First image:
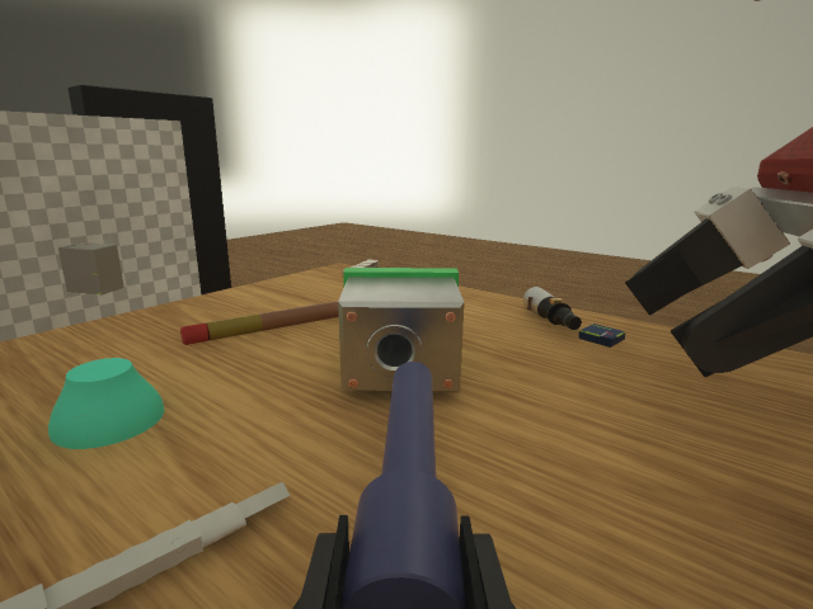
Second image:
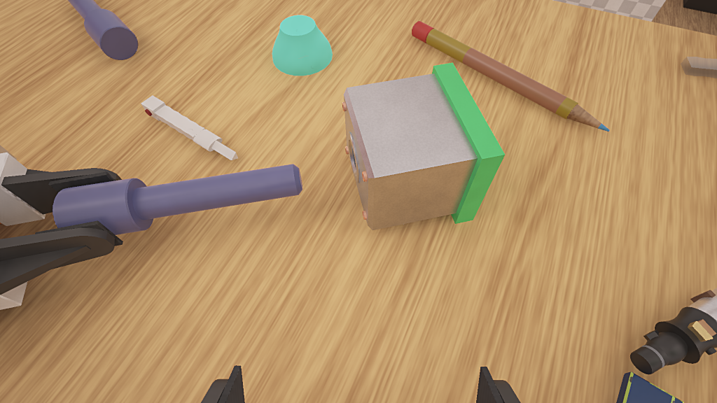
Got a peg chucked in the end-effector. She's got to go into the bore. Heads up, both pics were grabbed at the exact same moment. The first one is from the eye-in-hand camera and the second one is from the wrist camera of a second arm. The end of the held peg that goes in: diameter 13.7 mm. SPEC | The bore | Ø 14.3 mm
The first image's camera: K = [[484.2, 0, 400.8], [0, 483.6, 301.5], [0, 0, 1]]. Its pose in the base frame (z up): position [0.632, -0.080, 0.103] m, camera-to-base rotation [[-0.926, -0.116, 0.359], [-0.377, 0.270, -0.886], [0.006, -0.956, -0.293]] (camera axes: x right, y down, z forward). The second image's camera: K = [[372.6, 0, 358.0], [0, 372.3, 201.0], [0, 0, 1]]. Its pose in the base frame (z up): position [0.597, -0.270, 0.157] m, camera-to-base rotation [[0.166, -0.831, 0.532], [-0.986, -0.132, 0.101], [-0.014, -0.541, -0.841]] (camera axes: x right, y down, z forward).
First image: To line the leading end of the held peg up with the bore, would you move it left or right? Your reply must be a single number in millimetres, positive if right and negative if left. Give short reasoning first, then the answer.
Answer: Tip at (413, 376), bore at (394, 351)
Gap along the axis ≈ 24.4 mm
Pushed straight in, it lands at (411, 350)
Its miss has a component of 16.9 px right
Scale that way ≈ 2.46 px/mm
Offset = 16.9 / 2.46 = 6.9 mm
=> -6.9

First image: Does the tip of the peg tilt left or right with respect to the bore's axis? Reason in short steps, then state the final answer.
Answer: Tip at (413, 376)
50 mm back along its center line: (409, 463)
If it were straight, that would be at (417, 461)
The difference has a component of 8.5 px left
At about 3.86 px/mm, that's 8.5 / 3.86 = 2.2 mm
Its tail end leans asin(2.2 / 50) = 3° that way, so its tip points right
=> right

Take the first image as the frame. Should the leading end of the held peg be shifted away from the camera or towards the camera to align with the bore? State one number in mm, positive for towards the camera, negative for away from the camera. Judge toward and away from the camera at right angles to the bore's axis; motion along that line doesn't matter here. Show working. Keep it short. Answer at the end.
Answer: The first image: tip at (413, 376), bore at (394, 351)
The second image: tip at (300, 178), bore at (352, 157)
Let g be the gap along the axis, d the offset away from the first image's camera, and s the offset to the right in the first image
s ≈ 6.9 mm
In the first image it looks 8.6 mm out along the axis: 0.39 g + 0.92 d - 0.04 s = 8.6
In the second image it looks 23.6 mm out along the axis: 0.99 g + 0.09 d - 0.07 s = 23.6
Solving: g = 24.4 mm, d = -0.7 mm
=> -0.7

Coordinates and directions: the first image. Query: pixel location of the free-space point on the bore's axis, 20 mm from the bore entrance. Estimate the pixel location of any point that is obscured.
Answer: (393, 373)

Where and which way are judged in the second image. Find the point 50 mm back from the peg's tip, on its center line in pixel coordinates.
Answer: (182, 197)

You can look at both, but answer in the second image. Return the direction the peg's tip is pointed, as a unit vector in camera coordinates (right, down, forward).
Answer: [0.98, -0.16, 0.07]

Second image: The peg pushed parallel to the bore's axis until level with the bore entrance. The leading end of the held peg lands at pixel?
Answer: (355, 168)

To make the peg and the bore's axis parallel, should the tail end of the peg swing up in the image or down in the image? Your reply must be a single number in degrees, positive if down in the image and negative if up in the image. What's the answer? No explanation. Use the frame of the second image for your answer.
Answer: 2

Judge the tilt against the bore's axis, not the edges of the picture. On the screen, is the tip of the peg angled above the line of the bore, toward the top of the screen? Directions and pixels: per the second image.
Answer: No
